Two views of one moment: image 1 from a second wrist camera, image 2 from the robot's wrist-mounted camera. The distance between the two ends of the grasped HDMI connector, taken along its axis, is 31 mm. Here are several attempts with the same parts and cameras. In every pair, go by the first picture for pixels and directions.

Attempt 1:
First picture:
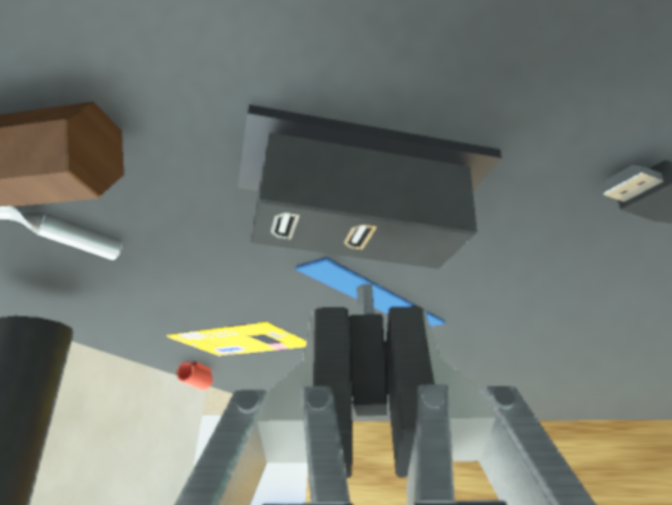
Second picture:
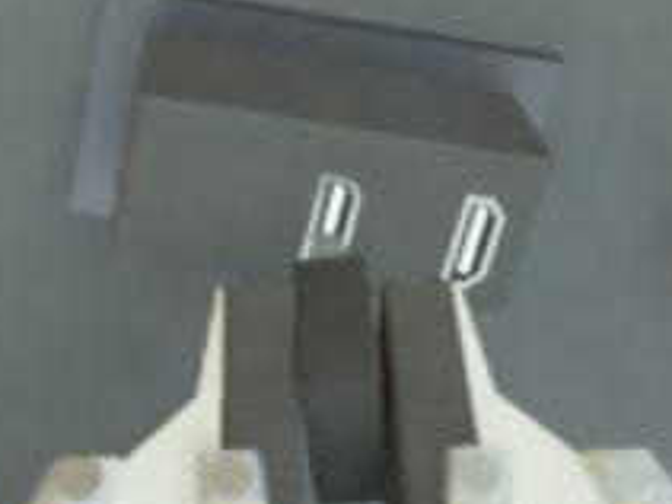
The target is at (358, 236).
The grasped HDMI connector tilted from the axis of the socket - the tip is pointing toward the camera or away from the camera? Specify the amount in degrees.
0 degrees
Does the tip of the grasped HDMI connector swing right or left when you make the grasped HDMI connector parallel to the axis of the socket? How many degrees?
right, 4 degrees
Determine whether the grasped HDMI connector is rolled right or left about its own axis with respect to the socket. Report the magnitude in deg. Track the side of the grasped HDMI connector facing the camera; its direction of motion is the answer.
left, 18 degrees
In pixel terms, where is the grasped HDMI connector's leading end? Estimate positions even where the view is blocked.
(365, 292)
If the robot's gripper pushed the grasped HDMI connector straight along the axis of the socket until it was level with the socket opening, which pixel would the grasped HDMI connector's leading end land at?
(366, 240)

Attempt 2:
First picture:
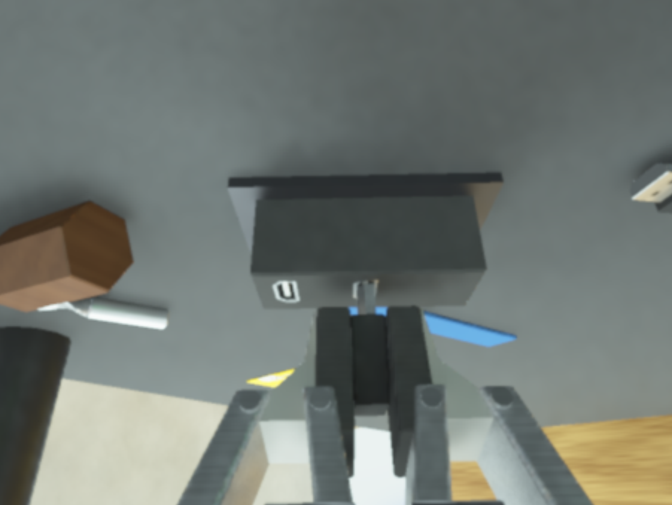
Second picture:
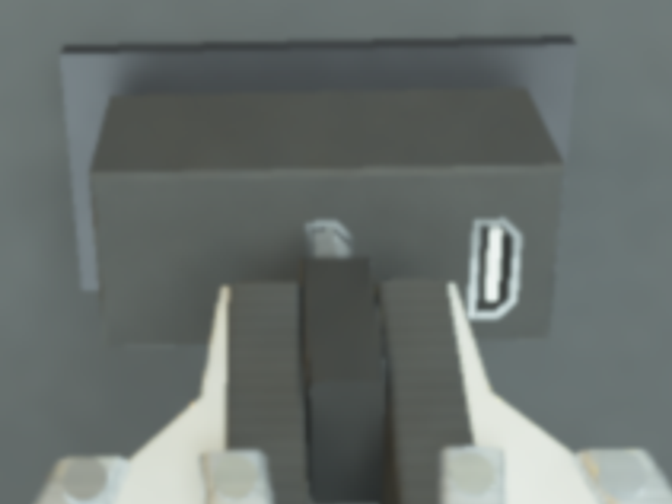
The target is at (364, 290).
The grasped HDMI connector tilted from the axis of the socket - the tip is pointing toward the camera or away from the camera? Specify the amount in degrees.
0 degrees
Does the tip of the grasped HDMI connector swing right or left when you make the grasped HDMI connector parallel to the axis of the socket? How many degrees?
0 degrees
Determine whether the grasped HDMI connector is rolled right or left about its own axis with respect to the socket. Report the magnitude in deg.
0 degrees
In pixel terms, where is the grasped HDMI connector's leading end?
(365, 292)
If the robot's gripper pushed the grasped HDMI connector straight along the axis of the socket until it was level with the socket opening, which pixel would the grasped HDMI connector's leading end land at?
(364, 290)

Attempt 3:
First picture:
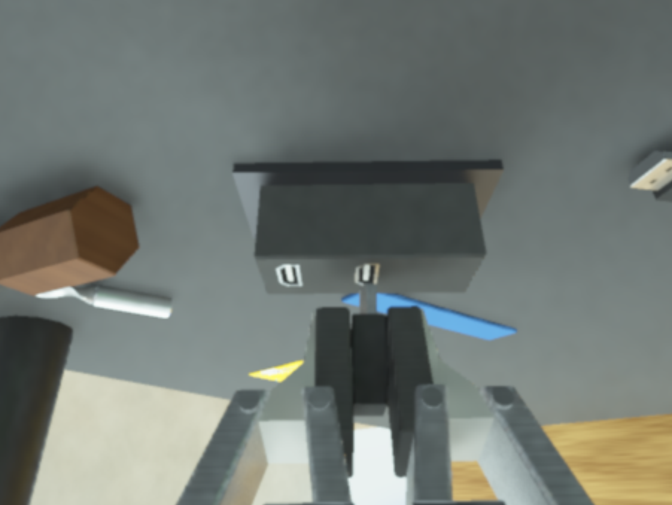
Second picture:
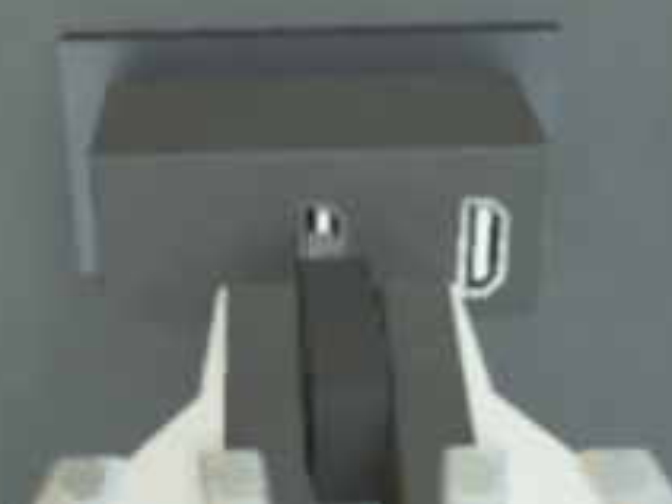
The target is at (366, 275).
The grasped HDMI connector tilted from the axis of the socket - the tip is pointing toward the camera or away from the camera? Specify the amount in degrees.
away, 1 degree
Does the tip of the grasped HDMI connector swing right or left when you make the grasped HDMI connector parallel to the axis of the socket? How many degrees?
left, 2 degrees
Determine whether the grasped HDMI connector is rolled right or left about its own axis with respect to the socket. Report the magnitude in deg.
0 degrees
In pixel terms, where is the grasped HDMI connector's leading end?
(367, 292)
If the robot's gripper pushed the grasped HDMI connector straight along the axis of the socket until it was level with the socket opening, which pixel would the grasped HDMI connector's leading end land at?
(366, 275)

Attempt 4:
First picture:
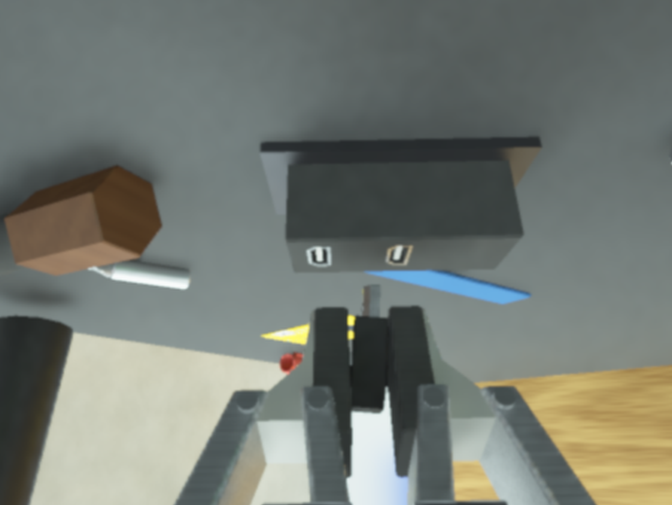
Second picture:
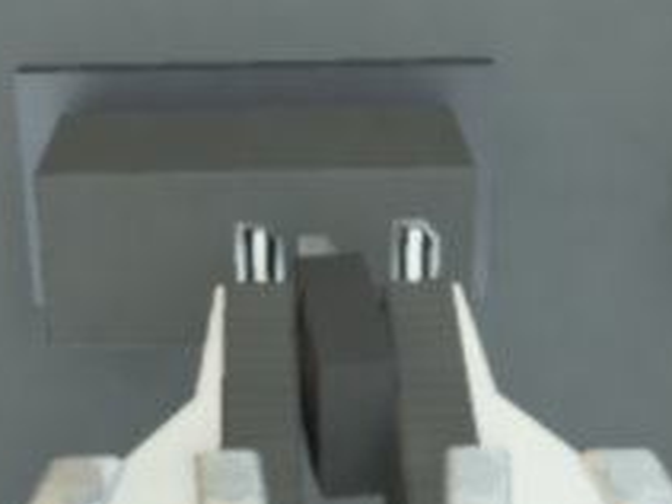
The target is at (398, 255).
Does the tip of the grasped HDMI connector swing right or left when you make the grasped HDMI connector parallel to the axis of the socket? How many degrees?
left, 5 degrees
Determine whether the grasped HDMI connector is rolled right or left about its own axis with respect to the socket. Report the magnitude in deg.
0 degrees
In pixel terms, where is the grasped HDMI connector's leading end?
(370, 291)
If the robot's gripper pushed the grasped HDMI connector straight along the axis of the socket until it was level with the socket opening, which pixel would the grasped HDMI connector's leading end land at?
(369, 260)

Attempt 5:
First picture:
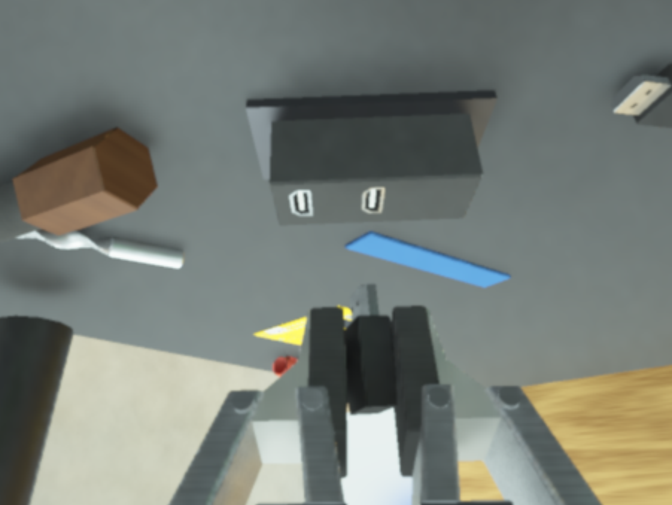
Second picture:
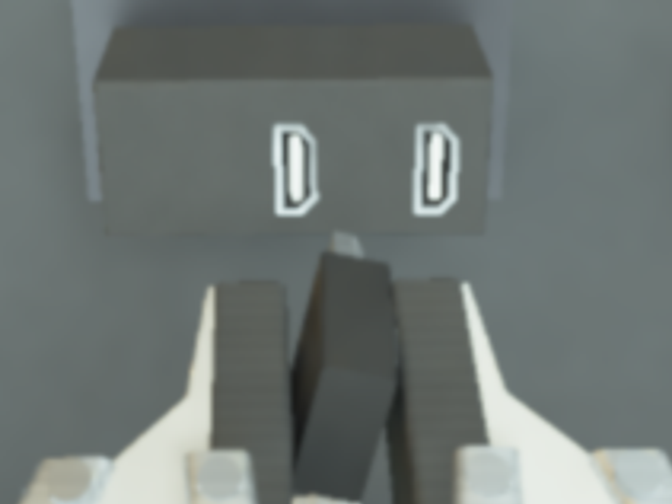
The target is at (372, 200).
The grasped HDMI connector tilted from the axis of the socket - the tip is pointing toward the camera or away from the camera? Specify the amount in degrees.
toward, 2 degrees
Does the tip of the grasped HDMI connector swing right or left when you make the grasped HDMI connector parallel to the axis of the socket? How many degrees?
right, 2 degrees
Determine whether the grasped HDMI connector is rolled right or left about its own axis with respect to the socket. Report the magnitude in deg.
right, 13 degrees
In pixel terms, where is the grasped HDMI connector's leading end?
(361, 291)
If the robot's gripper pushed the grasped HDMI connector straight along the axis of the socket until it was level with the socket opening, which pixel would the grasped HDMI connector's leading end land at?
(355, 201)

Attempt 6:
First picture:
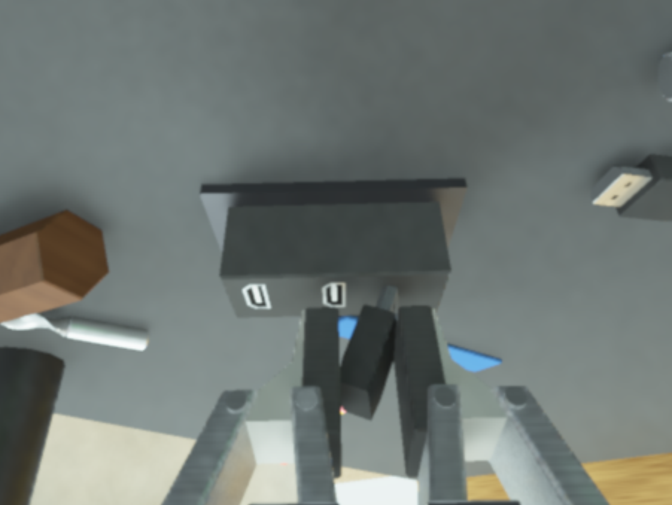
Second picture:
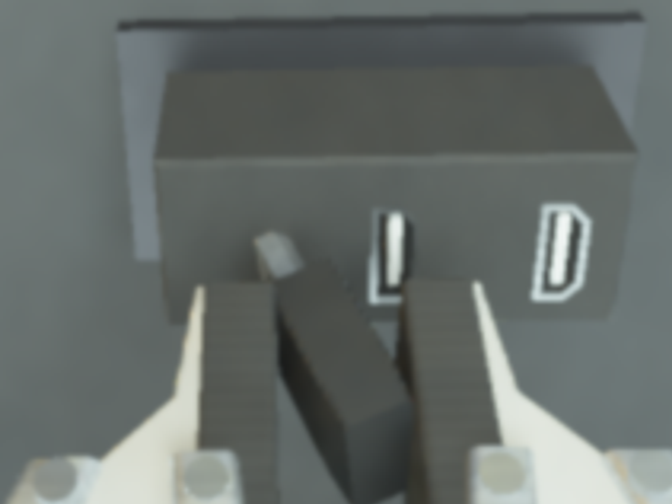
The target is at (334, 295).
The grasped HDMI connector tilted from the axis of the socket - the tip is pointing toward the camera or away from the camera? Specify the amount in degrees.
away, 8 degrees
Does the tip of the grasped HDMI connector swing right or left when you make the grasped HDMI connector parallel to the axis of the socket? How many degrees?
left, 22 degrees
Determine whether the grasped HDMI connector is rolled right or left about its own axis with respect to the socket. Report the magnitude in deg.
left, 7 degrees
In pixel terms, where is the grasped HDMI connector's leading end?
(390, 299)
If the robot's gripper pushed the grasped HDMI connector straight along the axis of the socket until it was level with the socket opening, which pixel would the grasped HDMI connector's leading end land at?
(390, 293)
